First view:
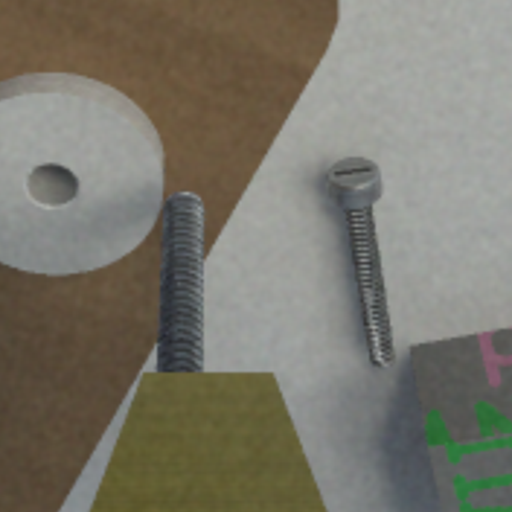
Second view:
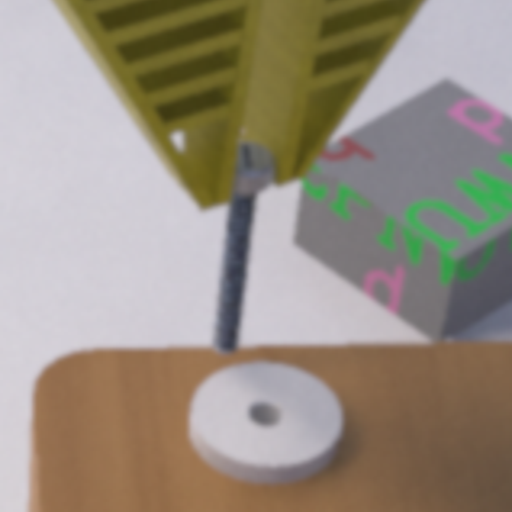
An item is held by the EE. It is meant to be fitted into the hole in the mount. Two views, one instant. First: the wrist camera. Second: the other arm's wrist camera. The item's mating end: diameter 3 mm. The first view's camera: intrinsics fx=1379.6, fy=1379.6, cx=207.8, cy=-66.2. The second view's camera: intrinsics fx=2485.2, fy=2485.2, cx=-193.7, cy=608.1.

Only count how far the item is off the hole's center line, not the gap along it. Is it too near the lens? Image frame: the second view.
No
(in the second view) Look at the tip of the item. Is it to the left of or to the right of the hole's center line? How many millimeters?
5 mm left
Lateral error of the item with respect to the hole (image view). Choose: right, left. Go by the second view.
Left
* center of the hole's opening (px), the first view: [52, 186]
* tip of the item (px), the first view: [183, 206]
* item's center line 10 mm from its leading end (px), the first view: [181, 300]
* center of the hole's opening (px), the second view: [266, 413]
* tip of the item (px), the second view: [225, 346]
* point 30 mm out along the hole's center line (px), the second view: [296, 198]
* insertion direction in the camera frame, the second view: [0.04, 0.66, 0.75]
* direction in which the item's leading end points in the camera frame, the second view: [0.04, 0.66, 0.75]
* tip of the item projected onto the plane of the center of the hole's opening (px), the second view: [223, 358]
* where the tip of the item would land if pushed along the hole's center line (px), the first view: [184, 190]
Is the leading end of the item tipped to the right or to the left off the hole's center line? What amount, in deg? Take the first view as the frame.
0.0°
